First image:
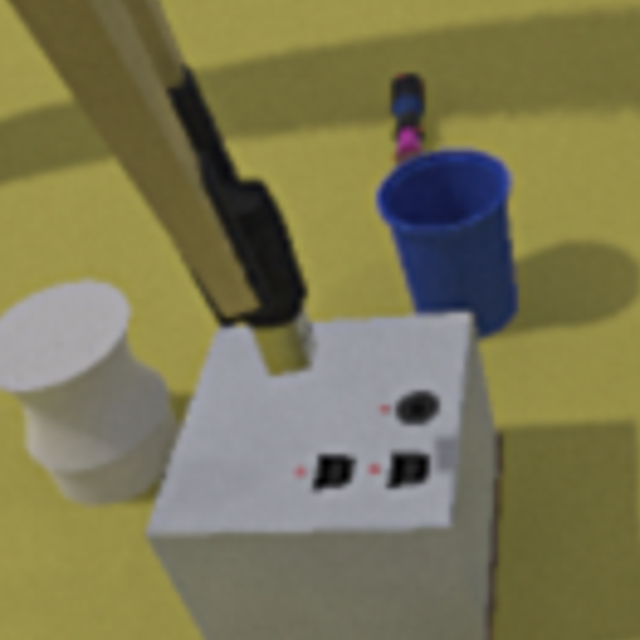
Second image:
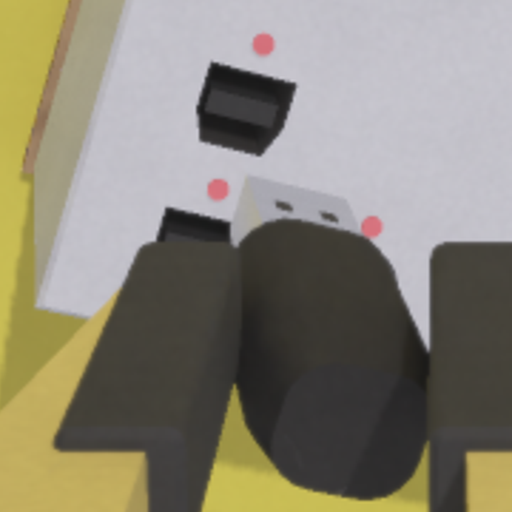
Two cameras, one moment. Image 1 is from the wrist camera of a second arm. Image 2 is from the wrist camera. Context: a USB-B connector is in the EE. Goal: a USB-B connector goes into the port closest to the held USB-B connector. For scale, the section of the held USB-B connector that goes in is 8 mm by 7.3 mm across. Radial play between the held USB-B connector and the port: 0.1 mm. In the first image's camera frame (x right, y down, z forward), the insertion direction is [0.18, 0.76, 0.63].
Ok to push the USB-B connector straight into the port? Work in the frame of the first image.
Yes. It's lined up and straight, so push it straight in.
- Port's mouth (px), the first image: (334, 471)
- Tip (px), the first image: (294, 358)
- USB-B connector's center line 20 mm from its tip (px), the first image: (261, 268)
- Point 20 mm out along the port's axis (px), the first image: (308, 398)
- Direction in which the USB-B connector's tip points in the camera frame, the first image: [0.18, 0.76, 0.63]
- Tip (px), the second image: (282, 229)
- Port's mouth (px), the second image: (242, 111)
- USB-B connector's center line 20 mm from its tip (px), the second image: (319, 336)
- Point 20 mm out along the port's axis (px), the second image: (267, 185)
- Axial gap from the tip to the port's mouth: 30.0 mm
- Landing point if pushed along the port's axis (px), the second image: (242, 111)
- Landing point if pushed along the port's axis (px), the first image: (334, 471)
